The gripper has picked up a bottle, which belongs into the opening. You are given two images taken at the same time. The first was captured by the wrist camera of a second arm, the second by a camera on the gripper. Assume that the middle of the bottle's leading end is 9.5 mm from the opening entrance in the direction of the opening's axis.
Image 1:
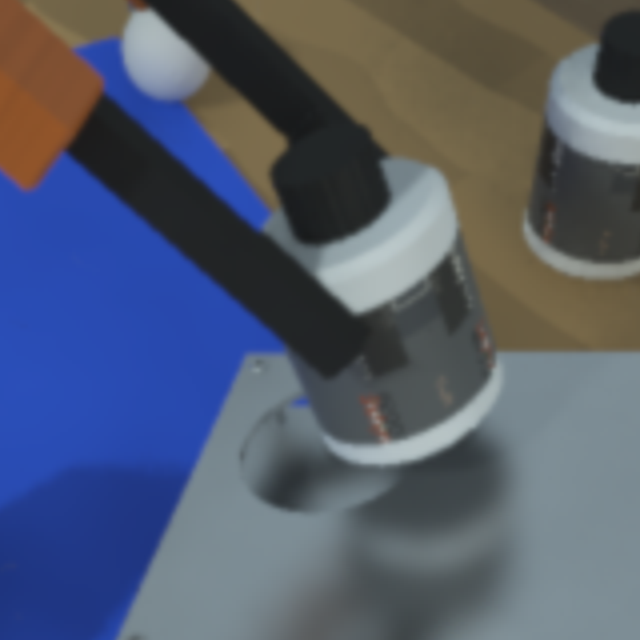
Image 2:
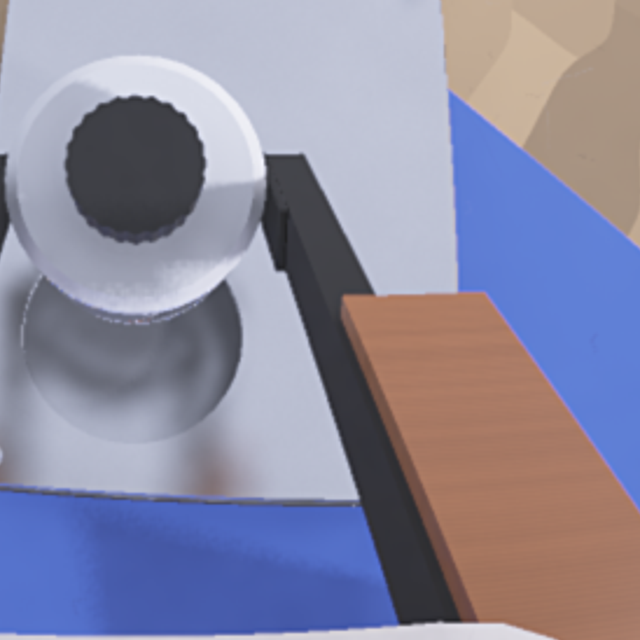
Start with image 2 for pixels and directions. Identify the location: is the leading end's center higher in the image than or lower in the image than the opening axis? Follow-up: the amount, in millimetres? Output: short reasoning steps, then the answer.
Leading end at (135, 220), opening at (133, 334)
Gap along the axis ≈ 9.5 mm
Pushed straight in, it lands at (133, 234)
Its miss has a component of 99.8 px toward the top of the picture
Scale that way ≈ 4.94 px/mm
Offset = 99.8 / 4.94 = 20.2 mm
Answer: higher, 20.2 mm
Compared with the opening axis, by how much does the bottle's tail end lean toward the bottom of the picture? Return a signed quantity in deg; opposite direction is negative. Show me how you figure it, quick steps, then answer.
Leading end at (135, 220)
50 mm back along its center line: (135, 172)
If it were straight, that would be at (152, 121)
The difference has a component of 50.1 px toward the bottom of the picture
At about 6.43 px/mm, that's 50.1 / 6.43 = 7.8 mm
Its tail end leans asin(7.8 / 50) = 9° that way, so its leading end points toward the top of the picture
Answer: 9
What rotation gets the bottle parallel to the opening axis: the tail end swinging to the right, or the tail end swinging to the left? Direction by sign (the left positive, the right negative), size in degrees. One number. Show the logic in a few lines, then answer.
Leading end at (135, 220)
50 mm back along its center line: (135, 172)
If it were straight, that would be at (152, 121)
The difference has a component of 16.5 px to the left
At about 6.87 px/mm, that's 16.5 / 6.87 = 2.4 mm
Its tail end leans asin(2.4 / 50) = 3° that way, so its leading end points to the right
Answer: -3
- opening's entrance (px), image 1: (332, 443)
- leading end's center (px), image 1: (413, 407)
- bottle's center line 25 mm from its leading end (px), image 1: (375, 306)
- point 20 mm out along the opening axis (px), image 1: (312, 371)
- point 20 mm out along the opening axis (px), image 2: (138, 312)
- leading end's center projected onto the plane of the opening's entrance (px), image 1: (420, 442)
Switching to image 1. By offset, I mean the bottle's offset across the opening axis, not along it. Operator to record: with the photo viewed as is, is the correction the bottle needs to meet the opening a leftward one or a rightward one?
Leftward
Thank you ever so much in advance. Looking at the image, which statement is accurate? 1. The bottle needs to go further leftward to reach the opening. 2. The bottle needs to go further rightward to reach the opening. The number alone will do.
1
